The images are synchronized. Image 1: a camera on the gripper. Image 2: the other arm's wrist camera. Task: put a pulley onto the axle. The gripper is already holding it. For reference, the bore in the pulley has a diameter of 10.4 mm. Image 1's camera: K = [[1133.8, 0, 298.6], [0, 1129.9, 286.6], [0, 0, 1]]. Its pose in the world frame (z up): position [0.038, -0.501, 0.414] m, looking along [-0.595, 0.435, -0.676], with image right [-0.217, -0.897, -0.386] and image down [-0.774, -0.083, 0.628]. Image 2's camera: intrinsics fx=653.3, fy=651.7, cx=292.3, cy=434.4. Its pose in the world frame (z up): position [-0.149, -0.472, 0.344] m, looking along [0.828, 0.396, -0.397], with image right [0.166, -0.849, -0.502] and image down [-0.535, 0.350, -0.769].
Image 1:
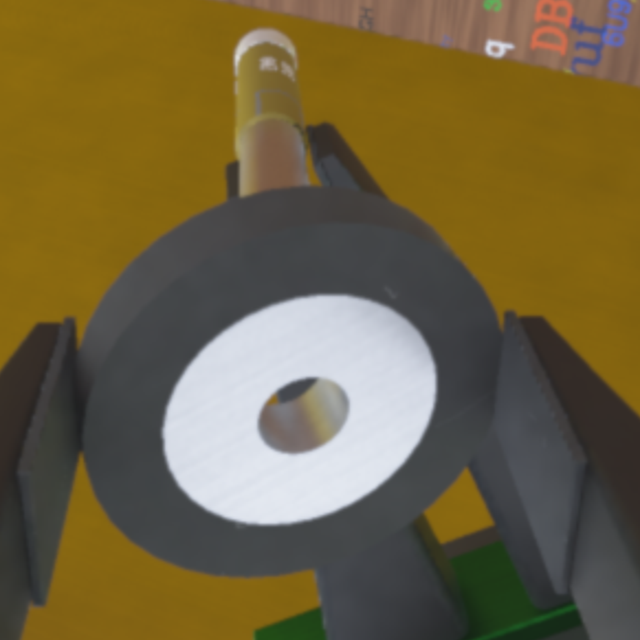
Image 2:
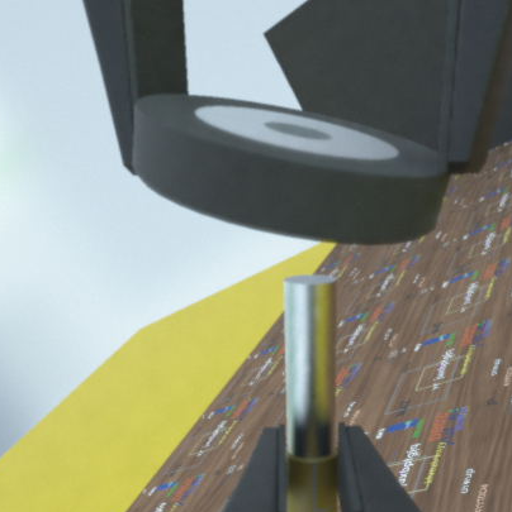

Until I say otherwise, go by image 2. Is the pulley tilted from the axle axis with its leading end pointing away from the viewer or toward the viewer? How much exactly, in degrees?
10 degrees away
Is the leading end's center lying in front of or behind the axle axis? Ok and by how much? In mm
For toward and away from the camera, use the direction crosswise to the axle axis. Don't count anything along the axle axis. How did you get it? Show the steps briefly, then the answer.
Image 2: leading end at (287,193), axle at (310,279)
Image 1: leading end at (280,368), axle at (278,244)
Let g be the gap along the axis, d the offset away from image 2's camera, and s the offset to the right in image 2
s ≈ -3.5 mm
In image 2 it looks 13.1 mm out along the axis: 0.98 g + 0.18 d = 13.1
In image 1 it looks 14.1 mm out along the axis: 0.43 g - 0.85 d - 0.3 s = 14.1
Solving: g = 14.8 mm, d = -7.9 mm
Answer: 7.9 mm in front
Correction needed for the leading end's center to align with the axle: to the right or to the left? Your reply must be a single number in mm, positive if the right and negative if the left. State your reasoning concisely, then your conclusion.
Leading end at (287,193), axle at (310,279)
Gap along the axis ≈ 14.7 mm
Pushed straight on, it lands at (289,288)
Its miss has a component of 20.7 px to the left
Scale that way ≈ 5.9 px/mm
Offset = 20.7 / 5.9 = 3.5 mm
Answer: 3.5
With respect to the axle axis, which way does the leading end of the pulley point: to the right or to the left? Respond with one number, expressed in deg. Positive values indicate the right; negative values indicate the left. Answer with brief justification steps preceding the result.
Leading end at (287,193)
10 mm back along its center line: (299,123)
If it were straight, that would be at (286,122)
The difference has a component of 13.4 px to the right
At about 6.76 px/mm, that's 13.4 / 6.76 = 2.0 mm
Its tail end leans asin(2.0 / 10) = 12° that way, so its leading end points to the left
Answer: -12
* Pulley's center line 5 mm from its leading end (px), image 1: (293,394)
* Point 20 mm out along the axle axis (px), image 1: (283,325)
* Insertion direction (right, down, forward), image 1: [-0.05, -0.46, 0.88]
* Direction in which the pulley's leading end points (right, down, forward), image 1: [-0.29, -0.51, 0.81]
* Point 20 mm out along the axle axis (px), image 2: (309,155)
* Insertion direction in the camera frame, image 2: [0.02, 0.92, 0.40]
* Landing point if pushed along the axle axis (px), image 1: (276,306)
